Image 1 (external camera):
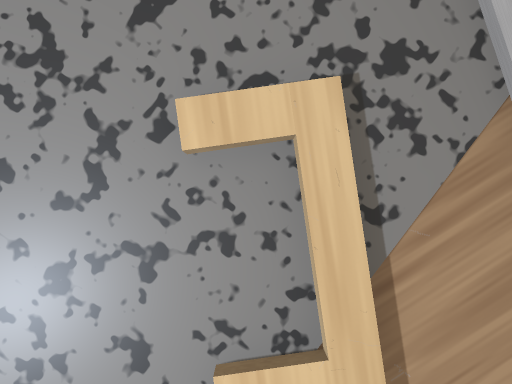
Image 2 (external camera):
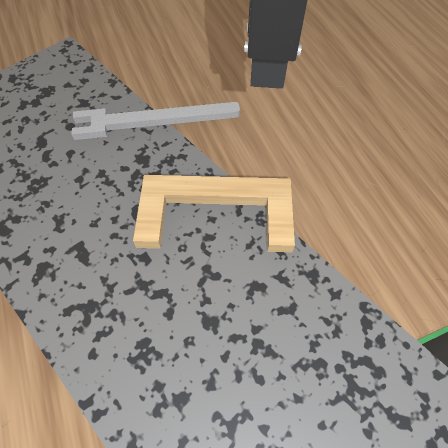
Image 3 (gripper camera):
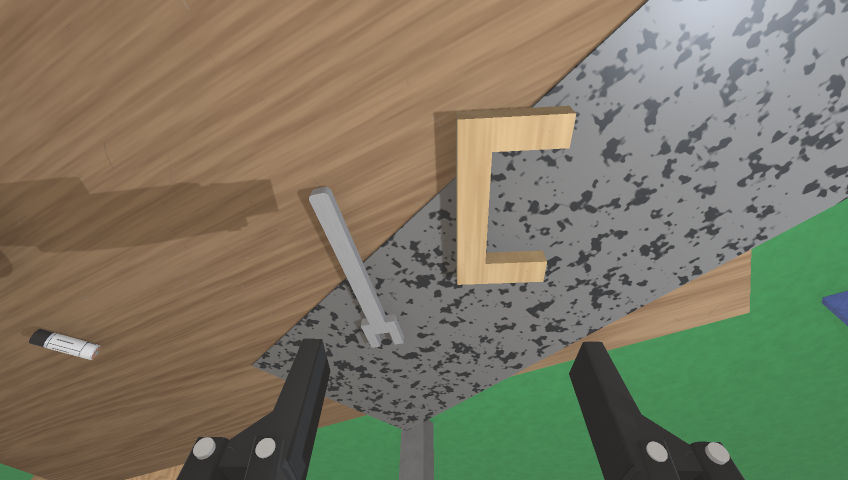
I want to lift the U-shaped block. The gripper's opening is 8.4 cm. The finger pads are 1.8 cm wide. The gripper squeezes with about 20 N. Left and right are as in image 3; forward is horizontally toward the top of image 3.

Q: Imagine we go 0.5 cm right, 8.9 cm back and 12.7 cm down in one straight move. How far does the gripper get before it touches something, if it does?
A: All the way
